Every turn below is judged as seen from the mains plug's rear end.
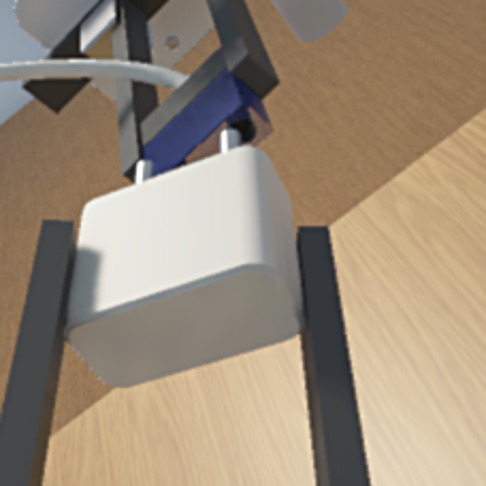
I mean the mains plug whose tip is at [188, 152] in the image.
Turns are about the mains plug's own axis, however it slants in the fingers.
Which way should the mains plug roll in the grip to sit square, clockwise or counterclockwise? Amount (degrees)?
Clockwise, 26°
